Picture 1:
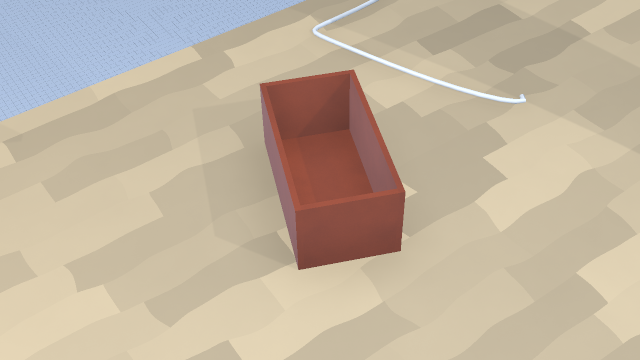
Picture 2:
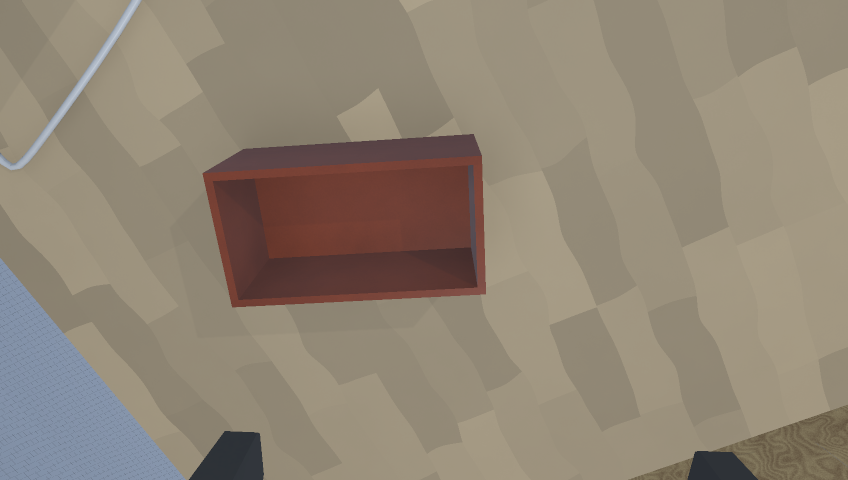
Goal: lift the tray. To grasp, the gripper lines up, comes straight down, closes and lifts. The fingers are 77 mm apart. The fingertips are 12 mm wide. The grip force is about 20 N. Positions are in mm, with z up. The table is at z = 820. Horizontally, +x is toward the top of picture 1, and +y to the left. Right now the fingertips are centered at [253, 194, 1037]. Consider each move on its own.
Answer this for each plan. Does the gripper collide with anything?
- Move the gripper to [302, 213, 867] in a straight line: No.
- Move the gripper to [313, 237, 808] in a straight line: Yes.
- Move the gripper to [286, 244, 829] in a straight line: Yes.
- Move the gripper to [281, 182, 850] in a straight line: Yes.
